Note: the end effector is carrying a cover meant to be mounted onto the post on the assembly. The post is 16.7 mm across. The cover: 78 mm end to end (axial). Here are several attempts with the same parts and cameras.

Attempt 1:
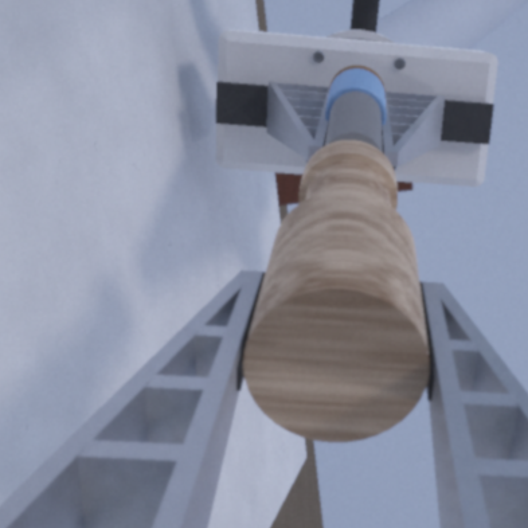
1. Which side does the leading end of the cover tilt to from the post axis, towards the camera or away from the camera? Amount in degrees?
0 degrees
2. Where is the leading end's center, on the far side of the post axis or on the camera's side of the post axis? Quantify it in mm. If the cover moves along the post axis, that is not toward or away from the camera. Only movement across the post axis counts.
1.9 mm to the camera's side
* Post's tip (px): (352, 161)
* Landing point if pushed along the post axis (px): (351, 154)

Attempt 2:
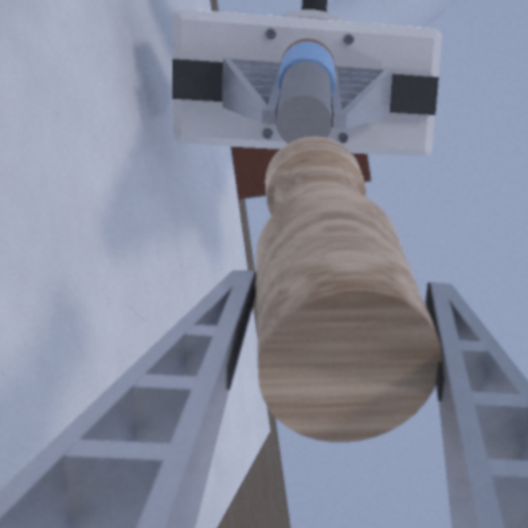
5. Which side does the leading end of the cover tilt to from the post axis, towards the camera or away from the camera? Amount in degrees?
0 degrees
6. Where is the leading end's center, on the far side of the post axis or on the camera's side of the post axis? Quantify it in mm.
1.4 mm to the far side
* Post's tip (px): (304, 122)
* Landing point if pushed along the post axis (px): (315, 127)

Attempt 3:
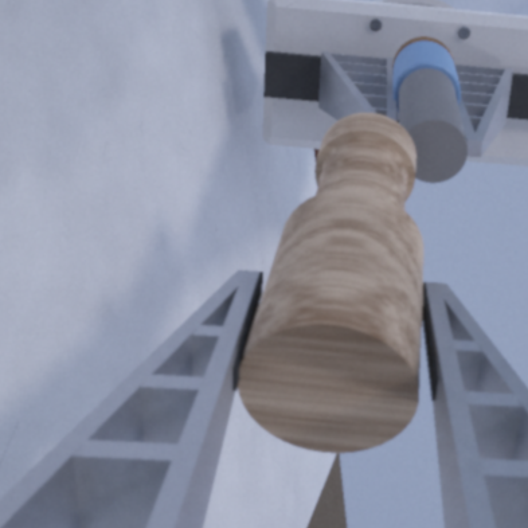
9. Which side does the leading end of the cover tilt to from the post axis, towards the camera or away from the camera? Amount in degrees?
6 degrees towards
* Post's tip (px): (433, 152)
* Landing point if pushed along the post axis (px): (368, 153)

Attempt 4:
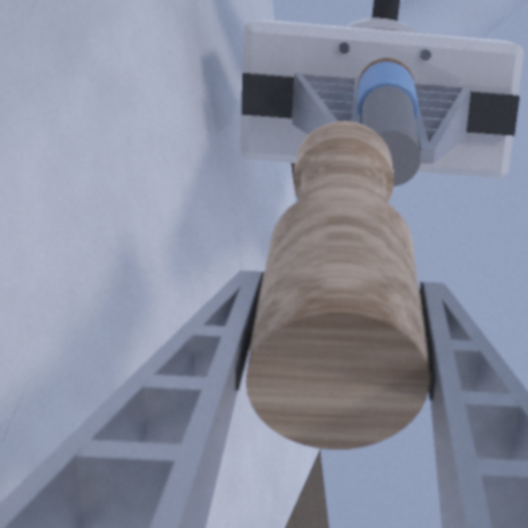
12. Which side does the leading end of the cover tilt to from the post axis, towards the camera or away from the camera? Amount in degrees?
5 degrees towards
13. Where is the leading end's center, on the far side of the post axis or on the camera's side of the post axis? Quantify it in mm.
6.9 mm to the camera's side
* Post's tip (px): (390, 159)
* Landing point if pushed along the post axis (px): (346, 134)
